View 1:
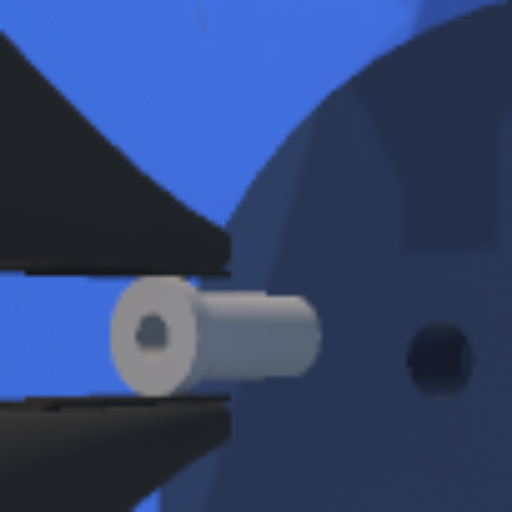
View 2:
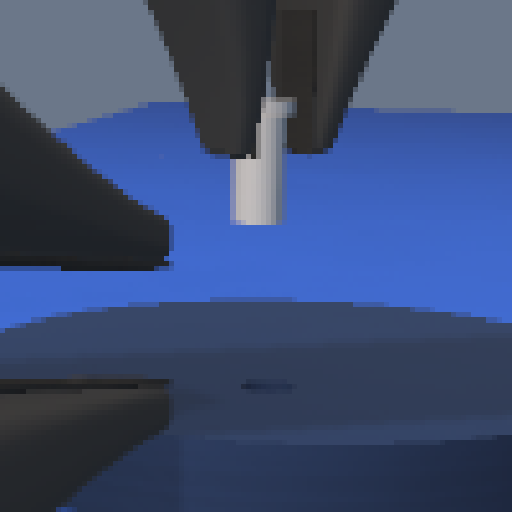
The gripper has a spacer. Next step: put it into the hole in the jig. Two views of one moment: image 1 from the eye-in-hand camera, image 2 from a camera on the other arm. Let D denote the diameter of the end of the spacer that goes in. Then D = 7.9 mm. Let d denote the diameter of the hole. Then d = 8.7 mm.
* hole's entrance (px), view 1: [439, 361]
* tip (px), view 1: [288, 336]
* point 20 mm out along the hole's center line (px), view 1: [328, 363]
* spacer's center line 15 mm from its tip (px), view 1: [181, 336]
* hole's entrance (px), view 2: [268, 386]
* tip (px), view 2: [257, 221]
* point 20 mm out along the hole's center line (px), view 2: [271, 262]
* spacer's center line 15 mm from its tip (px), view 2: [260, 124]
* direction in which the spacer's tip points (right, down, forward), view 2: [-0.03, 0.98, 0.19]
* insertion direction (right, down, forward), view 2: [-0.03, 0.98, 0.19]
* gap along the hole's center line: 2.66 cm
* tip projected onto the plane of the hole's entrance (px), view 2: [253, 388]
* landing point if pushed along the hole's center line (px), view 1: [441, 336]

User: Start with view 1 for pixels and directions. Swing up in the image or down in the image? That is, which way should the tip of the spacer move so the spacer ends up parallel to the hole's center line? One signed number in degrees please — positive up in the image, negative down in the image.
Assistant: 0.0

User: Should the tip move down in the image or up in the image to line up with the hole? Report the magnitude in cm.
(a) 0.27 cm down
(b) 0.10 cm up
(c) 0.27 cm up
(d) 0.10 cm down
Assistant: a

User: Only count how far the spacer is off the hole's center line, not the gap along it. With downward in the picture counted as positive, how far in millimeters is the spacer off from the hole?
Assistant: -2.7 mm
